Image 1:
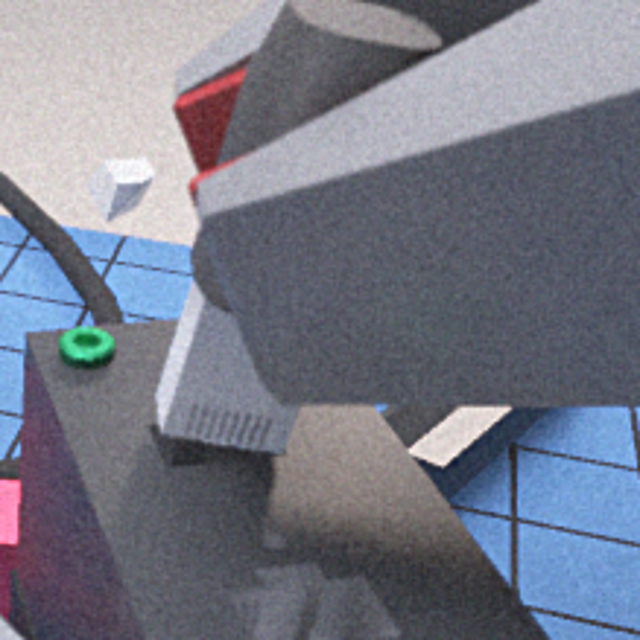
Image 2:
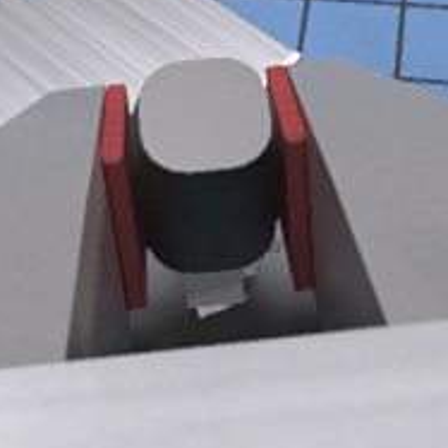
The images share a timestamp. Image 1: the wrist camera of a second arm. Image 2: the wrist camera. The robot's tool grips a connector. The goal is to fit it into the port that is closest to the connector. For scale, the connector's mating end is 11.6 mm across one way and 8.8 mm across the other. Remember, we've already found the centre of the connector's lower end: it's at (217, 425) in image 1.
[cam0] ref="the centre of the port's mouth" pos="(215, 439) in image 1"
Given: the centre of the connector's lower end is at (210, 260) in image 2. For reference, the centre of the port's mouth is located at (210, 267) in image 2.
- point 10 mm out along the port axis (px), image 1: (230, 353)
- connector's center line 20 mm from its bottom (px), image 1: (284, 237)
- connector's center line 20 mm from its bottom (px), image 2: (207, 195)
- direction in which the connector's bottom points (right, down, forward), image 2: [0.04, 0.43, 0.90]
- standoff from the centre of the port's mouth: 1.6 mm
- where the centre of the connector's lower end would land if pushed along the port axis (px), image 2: (211, 266)
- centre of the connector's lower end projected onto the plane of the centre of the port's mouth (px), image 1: (214, 438)
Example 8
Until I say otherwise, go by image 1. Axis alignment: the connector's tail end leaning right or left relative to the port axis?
right
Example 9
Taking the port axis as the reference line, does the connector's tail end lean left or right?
right
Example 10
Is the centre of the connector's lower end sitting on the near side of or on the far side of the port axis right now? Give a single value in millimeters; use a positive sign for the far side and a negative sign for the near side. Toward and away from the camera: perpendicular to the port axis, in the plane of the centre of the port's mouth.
0.1
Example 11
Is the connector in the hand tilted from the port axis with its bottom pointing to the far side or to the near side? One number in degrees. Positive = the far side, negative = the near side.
-4
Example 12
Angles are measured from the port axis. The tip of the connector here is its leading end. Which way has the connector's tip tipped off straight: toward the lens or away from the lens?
Toward the lens, by 4°.
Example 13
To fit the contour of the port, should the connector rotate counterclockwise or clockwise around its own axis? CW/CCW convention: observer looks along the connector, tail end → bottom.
counterclockwise
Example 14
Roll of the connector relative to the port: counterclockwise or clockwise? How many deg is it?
14° clockwise
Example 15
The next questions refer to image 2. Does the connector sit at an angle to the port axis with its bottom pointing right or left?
left
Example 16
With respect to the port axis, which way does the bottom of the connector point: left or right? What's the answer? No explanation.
left
